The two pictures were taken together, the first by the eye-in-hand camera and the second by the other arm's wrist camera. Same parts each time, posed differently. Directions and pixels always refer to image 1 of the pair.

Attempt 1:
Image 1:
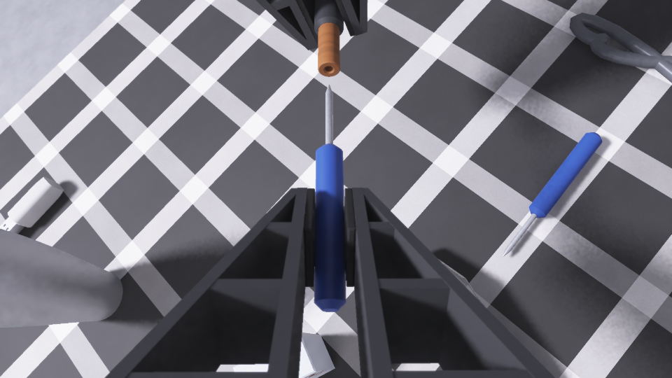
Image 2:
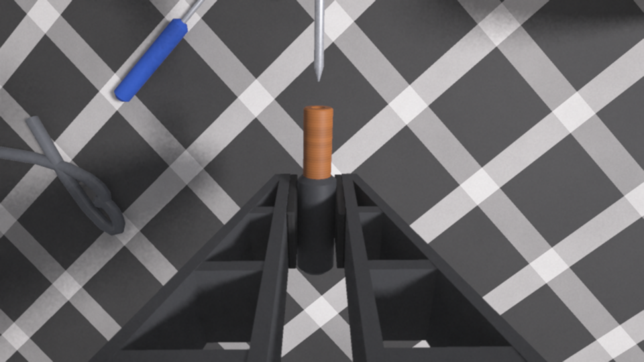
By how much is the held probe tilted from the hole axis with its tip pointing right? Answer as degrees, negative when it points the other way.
0
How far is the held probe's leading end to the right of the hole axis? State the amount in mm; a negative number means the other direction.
0.0
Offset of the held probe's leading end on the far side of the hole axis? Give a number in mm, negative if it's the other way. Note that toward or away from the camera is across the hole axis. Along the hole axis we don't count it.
-0.1
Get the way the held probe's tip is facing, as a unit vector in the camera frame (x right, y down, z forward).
[-0.01, -0.89, 0.46]

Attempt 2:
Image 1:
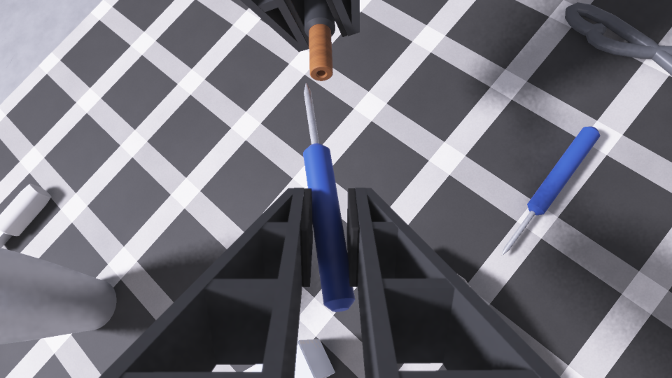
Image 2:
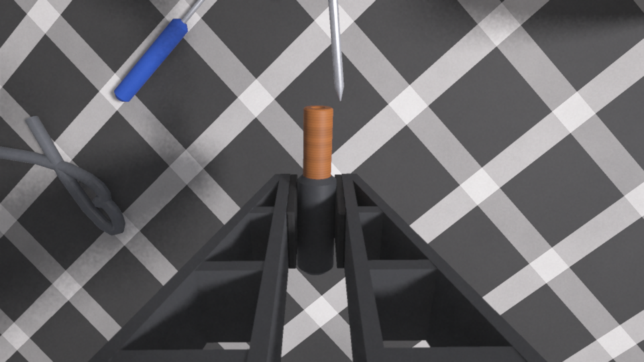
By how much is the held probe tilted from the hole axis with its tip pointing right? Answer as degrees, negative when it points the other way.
-6
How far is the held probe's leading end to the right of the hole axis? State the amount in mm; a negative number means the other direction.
-5.1
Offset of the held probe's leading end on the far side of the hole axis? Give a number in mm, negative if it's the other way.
2.5
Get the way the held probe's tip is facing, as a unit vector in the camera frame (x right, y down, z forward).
[-0.15, -0.89, 0.43]

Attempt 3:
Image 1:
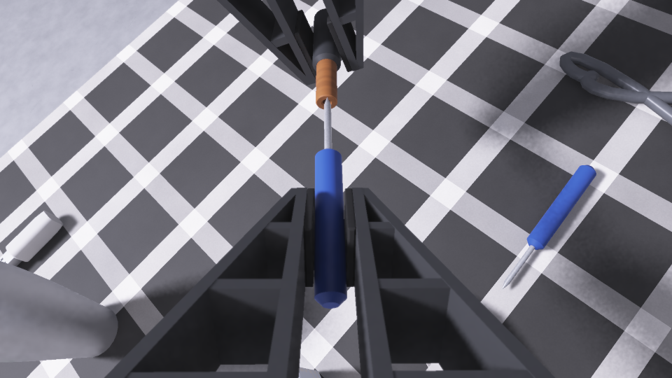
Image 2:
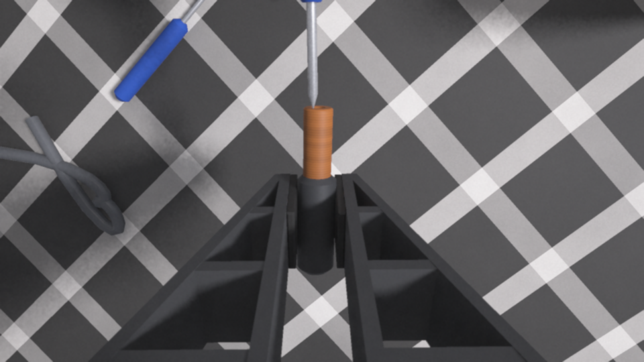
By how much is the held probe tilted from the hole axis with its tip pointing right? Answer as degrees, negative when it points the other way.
-1
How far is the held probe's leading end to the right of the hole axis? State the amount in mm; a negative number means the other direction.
0.3
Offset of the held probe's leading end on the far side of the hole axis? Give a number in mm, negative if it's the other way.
-2.8
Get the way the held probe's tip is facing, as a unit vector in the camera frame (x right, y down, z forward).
[-0.02, -0.82, 0.58]

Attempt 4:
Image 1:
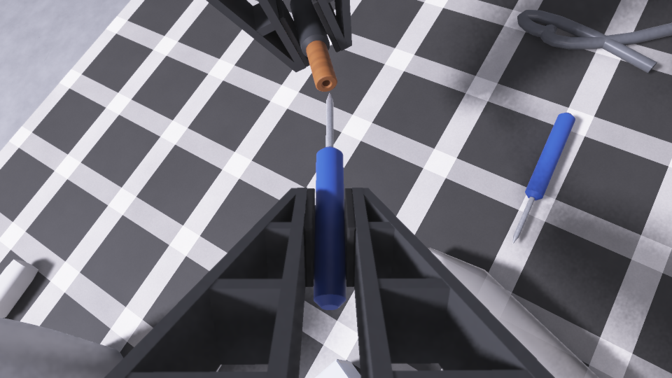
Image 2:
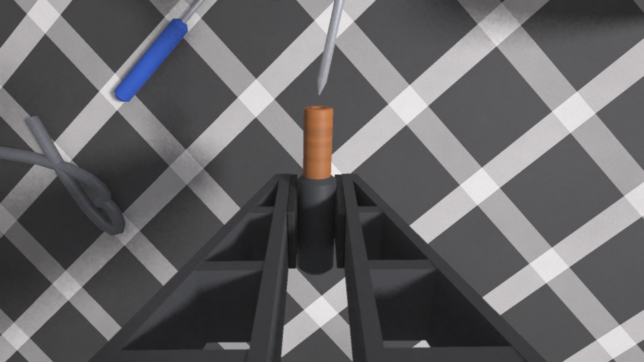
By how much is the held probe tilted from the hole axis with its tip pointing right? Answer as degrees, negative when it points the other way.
12
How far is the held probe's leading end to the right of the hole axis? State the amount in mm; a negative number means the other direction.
0.2
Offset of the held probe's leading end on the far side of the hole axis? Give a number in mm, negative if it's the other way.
1.4
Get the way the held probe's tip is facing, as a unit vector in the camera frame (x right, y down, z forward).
[-0.01, -0.84, 0.54]

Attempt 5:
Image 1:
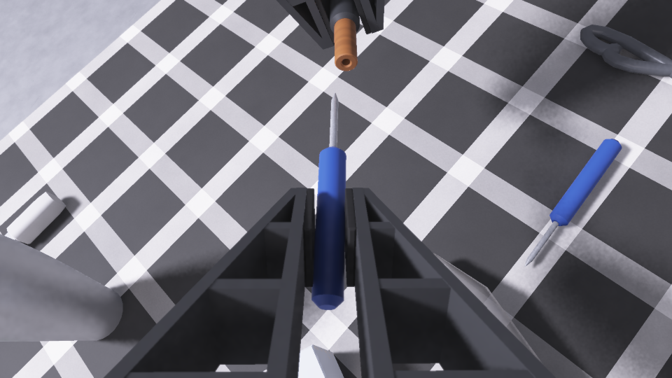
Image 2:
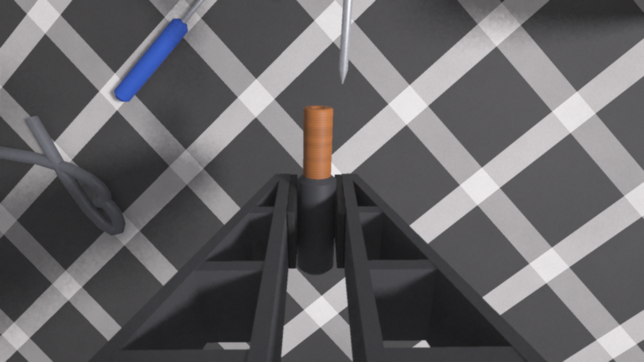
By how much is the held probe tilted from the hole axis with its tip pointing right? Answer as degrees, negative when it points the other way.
2
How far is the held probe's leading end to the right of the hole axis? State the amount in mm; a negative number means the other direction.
-3.9
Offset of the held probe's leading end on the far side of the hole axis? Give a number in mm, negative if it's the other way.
8.2
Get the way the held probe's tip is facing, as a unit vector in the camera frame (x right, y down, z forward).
[0.03, -0.84, 0.54]

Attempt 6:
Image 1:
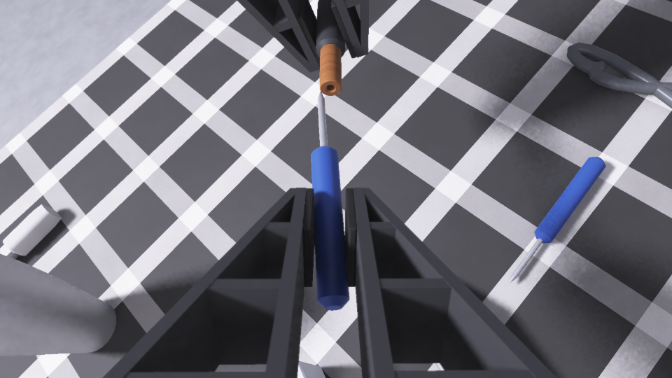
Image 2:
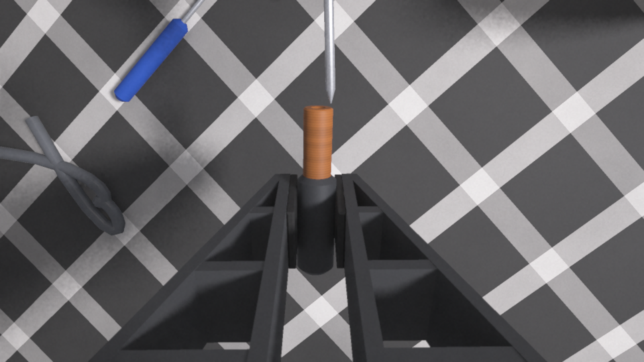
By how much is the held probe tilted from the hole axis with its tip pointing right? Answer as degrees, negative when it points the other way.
-3
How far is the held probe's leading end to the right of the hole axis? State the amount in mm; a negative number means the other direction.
-3.4
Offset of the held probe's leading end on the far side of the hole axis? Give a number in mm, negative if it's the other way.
0.0
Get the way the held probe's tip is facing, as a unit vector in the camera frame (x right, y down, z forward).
[-0.06, -0.85, 0.52]
